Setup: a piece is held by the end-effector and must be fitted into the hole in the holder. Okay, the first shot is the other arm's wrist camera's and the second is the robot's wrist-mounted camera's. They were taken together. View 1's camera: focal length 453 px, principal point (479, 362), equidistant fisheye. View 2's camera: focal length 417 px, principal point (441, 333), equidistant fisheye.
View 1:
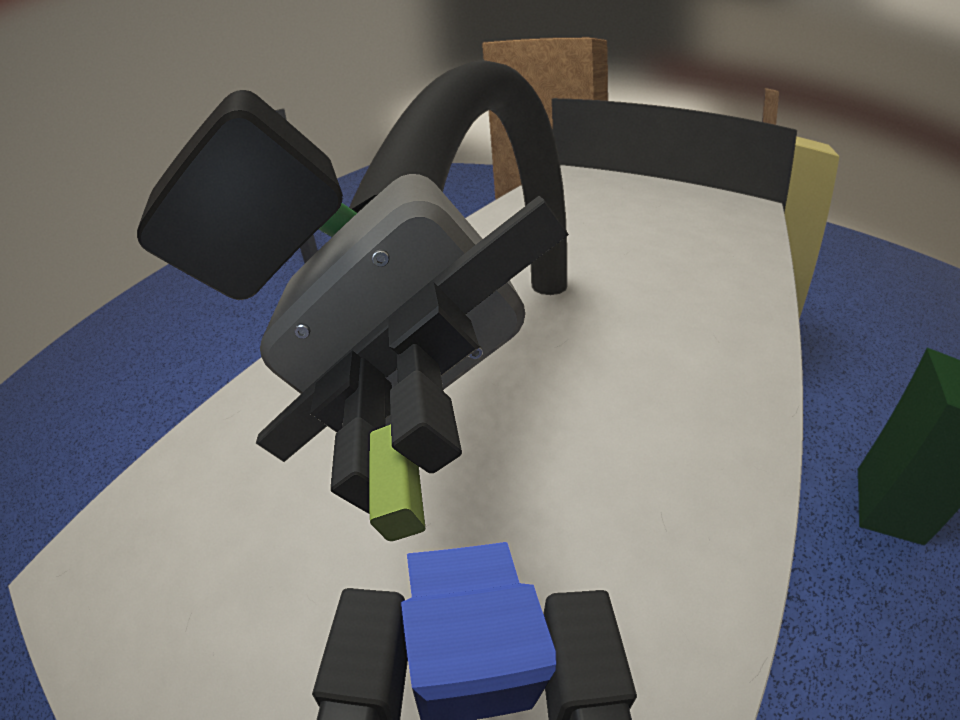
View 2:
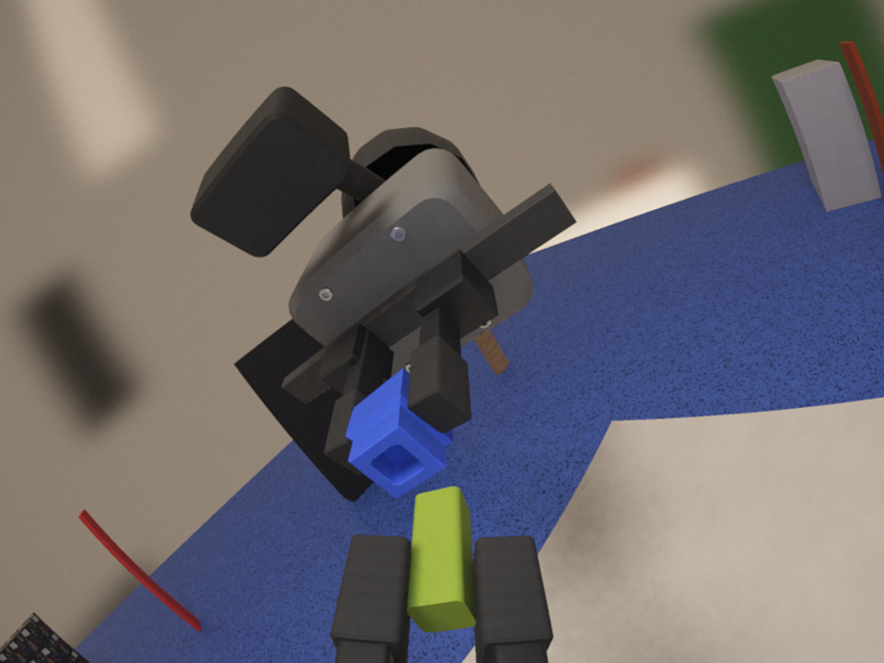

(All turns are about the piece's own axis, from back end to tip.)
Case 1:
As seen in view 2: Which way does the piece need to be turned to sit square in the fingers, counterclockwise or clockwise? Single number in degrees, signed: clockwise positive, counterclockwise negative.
18.2
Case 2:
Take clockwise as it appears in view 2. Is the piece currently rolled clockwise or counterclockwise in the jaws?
Counterclockwise
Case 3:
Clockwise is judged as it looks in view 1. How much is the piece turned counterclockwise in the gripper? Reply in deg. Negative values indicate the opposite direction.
-18.2
